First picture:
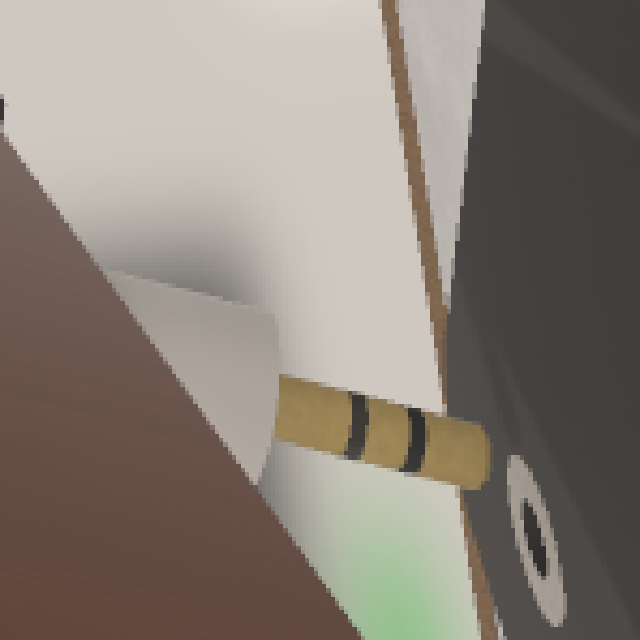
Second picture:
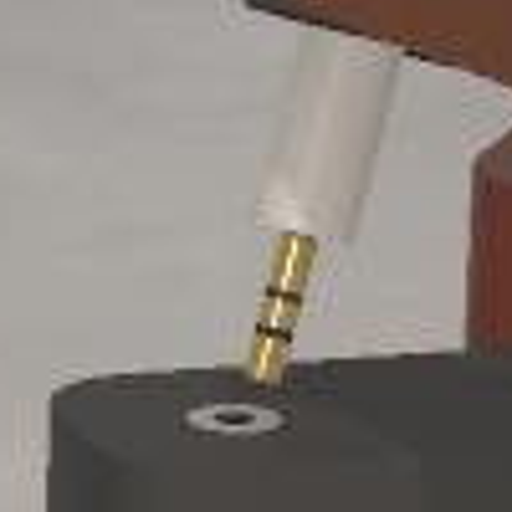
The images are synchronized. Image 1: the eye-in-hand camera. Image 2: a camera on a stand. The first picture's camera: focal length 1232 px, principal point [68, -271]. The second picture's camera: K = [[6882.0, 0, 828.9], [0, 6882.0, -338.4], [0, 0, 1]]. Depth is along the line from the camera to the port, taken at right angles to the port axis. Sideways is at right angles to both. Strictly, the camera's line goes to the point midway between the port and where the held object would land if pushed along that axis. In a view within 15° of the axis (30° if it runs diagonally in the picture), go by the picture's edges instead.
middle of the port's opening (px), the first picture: [534, 538]
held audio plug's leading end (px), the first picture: [483, 459]
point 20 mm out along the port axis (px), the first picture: [195, 571]
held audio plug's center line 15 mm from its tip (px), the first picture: [238, 396]
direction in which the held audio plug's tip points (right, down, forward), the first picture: [0.97, 0.25, 0.00]
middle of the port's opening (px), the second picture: [234, 418]
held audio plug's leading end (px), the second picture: [260, 382]
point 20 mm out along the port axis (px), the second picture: [242, 205]
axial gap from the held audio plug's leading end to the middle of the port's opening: 2.3 mm
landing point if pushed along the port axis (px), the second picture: [259, 406]
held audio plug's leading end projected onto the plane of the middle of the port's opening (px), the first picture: [522, 455]
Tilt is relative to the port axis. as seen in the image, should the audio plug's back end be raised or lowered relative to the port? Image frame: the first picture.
it should be lowered.
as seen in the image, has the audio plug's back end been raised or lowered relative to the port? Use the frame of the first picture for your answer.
it's been raised.
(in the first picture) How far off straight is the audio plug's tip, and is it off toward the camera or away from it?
12°, away from the camera
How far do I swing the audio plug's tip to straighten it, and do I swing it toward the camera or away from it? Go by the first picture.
12°, toward the camera
